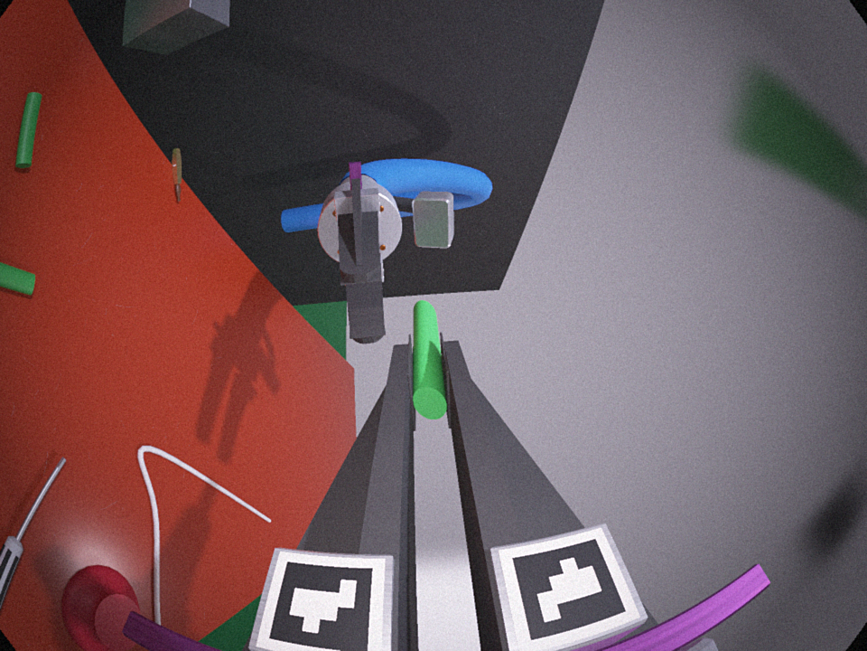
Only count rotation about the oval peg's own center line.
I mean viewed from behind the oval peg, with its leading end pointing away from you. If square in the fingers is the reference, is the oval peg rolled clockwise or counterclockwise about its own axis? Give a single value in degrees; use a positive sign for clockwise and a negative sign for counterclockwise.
-15
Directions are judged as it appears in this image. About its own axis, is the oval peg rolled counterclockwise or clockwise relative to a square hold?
Counterclockwise
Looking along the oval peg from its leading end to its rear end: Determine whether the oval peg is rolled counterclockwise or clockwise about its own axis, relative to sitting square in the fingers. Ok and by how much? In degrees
Clockwise, 15°
